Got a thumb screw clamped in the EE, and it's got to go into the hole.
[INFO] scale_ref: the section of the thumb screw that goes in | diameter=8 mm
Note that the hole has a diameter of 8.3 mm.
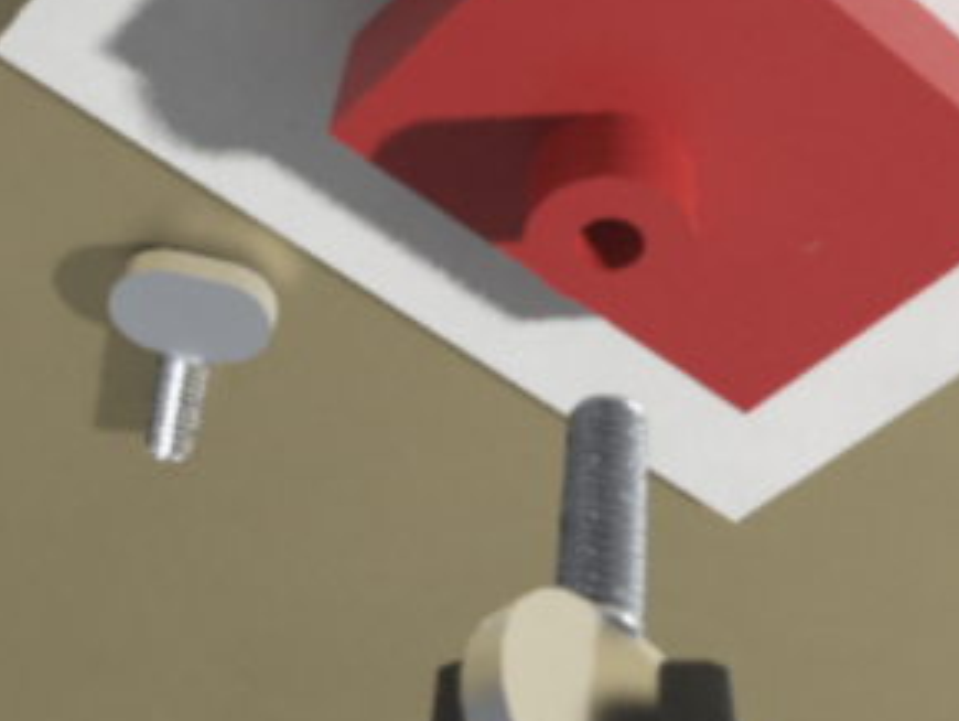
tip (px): (607, 419)
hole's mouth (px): (610, 244)
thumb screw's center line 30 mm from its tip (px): (593, 700)
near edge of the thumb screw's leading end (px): (607, 392)
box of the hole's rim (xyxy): [574, 217, 645, 270]
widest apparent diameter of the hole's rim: 70 px
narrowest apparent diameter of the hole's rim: 53 px
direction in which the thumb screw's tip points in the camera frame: [0.05, -0.58, 0.82]
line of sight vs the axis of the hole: 41.5°
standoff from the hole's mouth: 33 mm
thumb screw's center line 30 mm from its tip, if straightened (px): (604, 700)
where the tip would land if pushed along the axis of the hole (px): (610, 201)

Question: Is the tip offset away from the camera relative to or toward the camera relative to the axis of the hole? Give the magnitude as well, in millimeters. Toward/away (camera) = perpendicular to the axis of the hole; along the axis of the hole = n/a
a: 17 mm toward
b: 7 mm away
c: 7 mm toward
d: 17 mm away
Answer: c

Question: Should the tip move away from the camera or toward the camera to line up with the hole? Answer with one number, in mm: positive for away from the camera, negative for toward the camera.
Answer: 7

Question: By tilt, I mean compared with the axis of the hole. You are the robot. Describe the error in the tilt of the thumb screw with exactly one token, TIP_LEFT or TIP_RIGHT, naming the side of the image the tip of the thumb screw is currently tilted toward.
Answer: TIP_RIGHT
